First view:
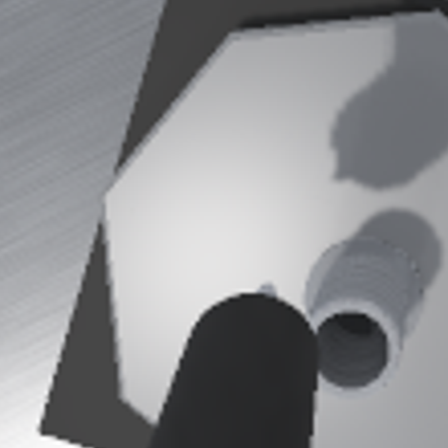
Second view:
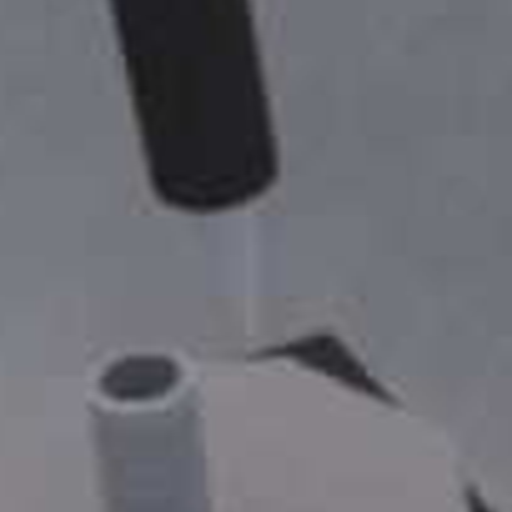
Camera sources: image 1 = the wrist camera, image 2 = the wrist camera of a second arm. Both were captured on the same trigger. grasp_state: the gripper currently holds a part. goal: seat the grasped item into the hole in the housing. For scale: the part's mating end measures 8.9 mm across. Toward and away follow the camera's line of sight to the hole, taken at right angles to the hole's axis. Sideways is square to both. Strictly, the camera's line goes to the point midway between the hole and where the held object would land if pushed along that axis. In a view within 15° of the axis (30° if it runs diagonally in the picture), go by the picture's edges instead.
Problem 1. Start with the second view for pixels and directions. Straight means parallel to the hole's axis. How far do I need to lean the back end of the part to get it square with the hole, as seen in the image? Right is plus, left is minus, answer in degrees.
5°
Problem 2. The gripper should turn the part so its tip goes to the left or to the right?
So the tip goes to the left.
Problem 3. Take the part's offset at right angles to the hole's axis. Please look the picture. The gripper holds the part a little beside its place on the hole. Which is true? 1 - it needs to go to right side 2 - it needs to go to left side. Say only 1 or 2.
2
